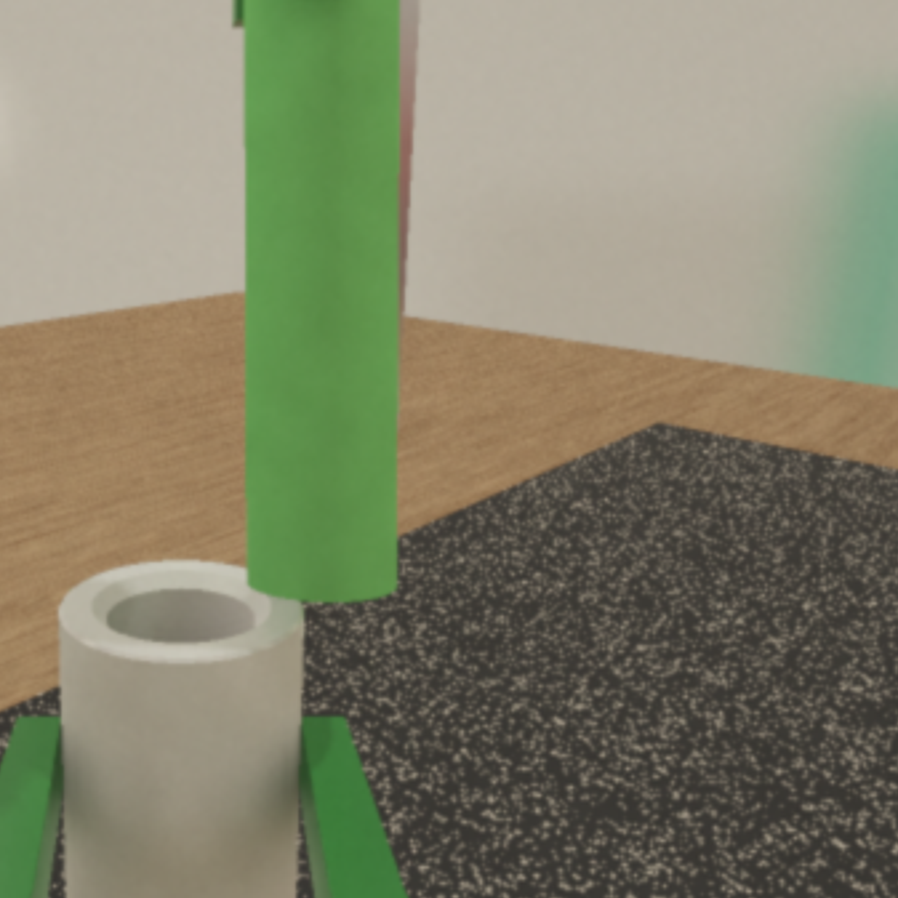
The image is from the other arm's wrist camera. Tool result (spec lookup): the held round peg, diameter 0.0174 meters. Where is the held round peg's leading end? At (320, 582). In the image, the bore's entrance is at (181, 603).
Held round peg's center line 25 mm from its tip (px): (320, 368)
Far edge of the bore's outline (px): (186, 575)
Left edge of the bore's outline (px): (106, 601)
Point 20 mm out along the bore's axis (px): (181, 443)
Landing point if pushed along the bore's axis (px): (319, 617)

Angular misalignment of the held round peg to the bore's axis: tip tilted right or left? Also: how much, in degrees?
1.1° right

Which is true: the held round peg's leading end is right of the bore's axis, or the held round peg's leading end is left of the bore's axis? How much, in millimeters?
16.5 mm right

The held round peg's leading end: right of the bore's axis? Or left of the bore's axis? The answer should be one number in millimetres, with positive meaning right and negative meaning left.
16.5

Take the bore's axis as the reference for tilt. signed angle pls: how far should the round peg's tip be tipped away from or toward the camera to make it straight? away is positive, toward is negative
+8.3°

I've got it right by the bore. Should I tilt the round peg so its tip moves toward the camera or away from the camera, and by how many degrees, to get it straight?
Tip away from the camera, 8.3°

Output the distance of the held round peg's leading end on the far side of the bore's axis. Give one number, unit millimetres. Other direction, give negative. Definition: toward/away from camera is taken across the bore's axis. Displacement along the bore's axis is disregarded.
-2.7

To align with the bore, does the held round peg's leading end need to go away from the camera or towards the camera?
Away
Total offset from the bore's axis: 16.7 mm
